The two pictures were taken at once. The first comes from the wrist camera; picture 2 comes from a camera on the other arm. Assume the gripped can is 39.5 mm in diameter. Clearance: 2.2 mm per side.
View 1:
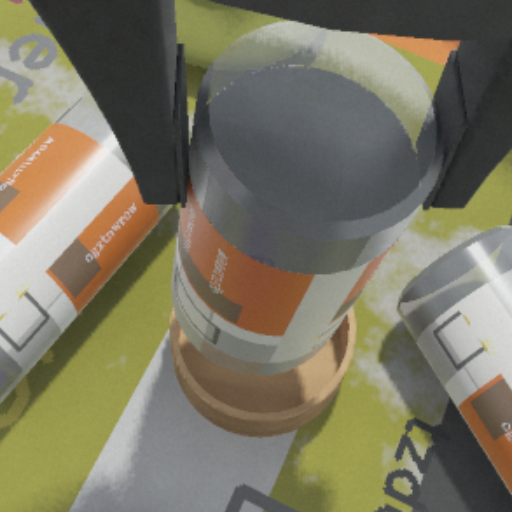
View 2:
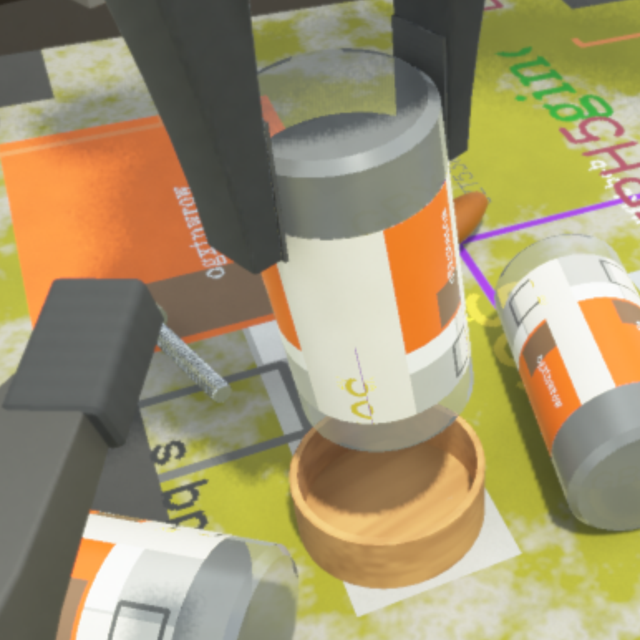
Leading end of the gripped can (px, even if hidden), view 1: (257, 290)
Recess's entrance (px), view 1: (263, 323)
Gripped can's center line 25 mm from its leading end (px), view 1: (273, 248)
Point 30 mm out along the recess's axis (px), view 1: (269, 280)
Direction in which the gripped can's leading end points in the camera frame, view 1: [-0.16, 0.52, 0.84]
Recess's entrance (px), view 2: (388, 464)
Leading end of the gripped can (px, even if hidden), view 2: (389, 389)
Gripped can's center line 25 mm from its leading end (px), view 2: (373, 313)
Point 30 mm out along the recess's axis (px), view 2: (380, 378)
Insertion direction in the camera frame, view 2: [-0.06, 0.74, 0.67]
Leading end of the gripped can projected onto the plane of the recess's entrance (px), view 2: (395, 457)
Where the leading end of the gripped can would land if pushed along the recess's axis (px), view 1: (253, 324)
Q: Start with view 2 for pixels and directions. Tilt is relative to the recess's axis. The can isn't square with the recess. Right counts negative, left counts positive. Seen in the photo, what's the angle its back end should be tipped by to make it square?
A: -4°
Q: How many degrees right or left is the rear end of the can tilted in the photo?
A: 4° left.
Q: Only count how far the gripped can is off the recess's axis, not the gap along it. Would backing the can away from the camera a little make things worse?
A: Yes
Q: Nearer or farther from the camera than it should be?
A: farther
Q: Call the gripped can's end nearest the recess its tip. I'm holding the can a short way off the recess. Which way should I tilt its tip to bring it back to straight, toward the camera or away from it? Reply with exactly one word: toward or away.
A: toward
